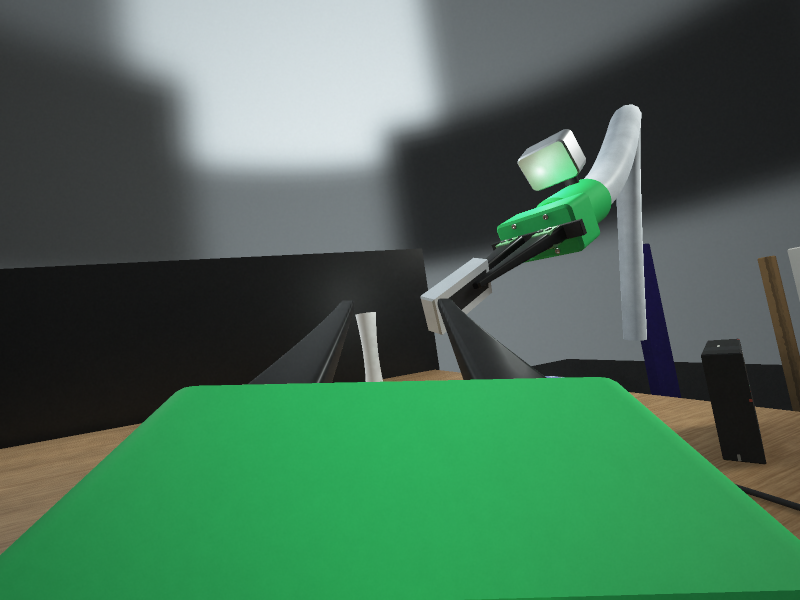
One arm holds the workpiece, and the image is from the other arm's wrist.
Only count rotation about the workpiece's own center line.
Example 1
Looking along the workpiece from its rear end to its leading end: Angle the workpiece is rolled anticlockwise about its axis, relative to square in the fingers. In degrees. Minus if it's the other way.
18
